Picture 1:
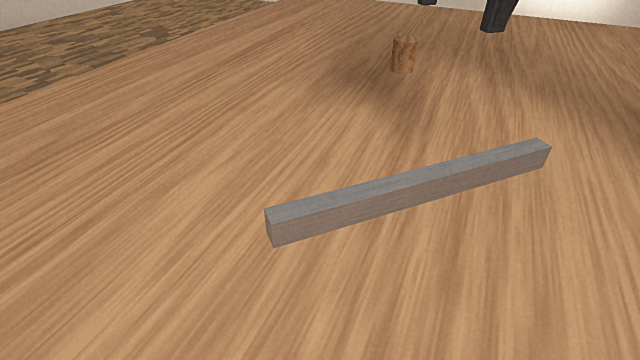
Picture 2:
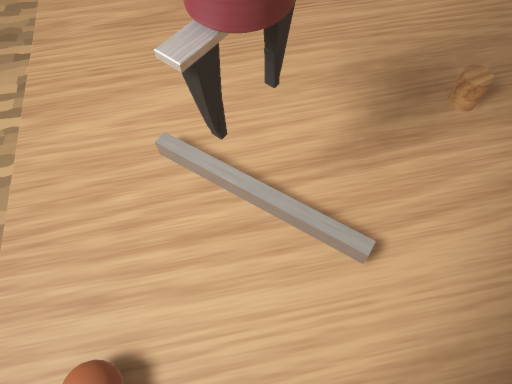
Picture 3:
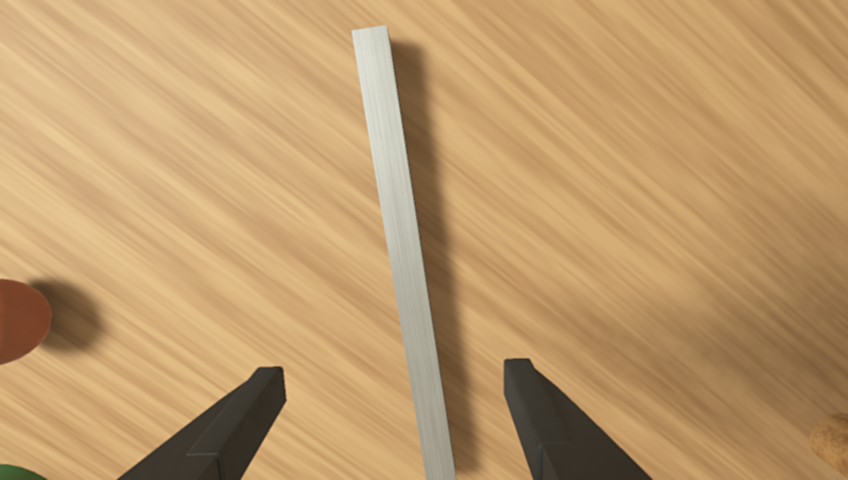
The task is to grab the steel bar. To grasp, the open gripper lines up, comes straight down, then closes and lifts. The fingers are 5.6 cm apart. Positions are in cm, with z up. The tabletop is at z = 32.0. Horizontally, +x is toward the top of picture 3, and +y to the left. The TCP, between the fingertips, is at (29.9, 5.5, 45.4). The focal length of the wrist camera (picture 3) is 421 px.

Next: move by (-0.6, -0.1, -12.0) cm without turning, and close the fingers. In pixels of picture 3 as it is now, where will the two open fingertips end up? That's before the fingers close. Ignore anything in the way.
(359, 279) and (463, 275)

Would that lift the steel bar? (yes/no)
yes

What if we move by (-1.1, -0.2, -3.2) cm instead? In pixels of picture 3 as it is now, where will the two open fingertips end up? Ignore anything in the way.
(323, 366) and (489, 361)

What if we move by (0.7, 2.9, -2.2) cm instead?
(213, 325) and (395, 319)
